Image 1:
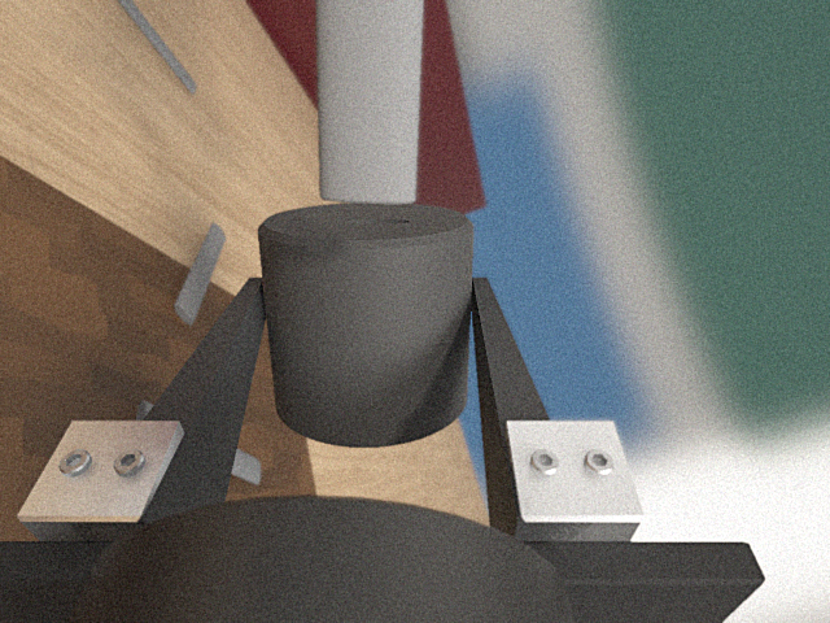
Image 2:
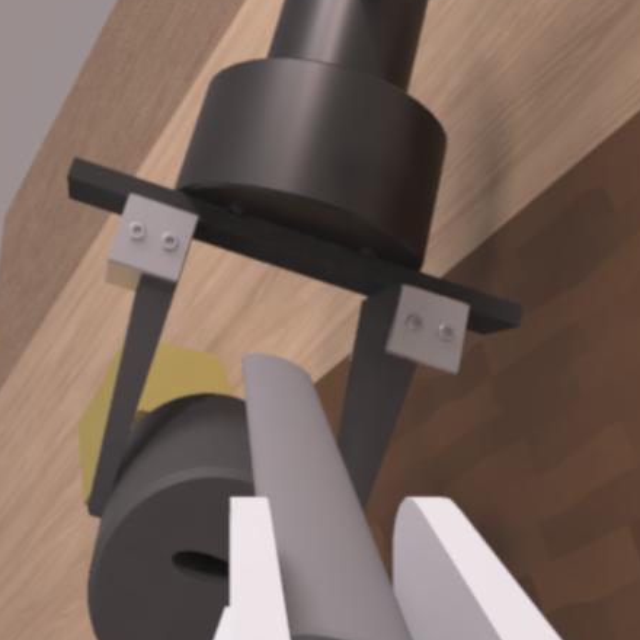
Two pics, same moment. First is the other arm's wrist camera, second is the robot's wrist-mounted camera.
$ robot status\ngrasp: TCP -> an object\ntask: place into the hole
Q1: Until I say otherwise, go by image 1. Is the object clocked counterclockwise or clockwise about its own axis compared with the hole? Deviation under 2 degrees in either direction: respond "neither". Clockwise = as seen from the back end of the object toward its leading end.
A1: neither

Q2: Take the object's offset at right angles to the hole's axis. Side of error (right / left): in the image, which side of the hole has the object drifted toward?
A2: Left

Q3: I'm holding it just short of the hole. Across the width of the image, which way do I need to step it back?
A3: To the right.

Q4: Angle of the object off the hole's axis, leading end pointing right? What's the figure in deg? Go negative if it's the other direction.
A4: -2.3

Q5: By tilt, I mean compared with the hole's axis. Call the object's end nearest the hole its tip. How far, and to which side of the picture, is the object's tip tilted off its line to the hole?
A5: 2.3° to the left

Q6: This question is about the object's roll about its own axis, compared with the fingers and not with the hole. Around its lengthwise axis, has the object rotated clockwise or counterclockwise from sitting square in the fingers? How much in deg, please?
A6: 18.0 degrees clockwise

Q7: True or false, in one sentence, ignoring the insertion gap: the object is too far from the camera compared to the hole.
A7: False, it is not too far from the camera.

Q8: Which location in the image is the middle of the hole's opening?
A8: (378,221)

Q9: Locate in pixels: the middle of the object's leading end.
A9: (367,201)

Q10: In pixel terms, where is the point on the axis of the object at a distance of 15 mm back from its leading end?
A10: (368,88)

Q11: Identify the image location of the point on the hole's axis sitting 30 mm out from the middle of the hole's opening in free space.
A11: (375,81)

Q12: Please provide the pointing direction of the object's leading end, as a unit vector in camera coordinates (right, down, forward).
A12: [-0.04, 0.94, 0.35]

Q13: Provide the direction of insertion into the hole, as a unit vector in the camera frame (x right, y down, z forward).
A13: [0.00, 0.94, 0.35]

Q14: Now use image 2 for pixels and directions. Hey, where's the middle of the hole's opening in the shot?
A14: (205,567)

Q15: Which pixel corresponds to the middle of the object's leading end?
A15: (276,369)

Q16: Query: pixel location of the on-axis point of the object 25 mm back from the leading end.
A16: (287,414)

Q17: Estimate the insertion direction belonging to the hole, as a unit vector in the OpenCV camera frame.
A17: [-0.04, -0.01, 1.00]

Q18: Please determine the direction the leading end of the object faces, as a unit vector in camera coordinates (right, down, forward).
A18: [0.00, 0.00, 1.00]

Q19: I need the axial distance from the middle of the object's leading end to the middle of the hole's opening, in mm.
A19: 12

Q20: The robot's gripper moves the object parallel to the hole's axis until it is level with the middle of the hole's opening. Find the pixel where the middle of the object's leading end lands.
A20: (269,351)

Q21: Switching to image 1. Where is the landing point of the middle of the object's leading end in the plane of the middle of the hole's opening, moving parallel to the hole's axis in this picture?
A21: (369,278)
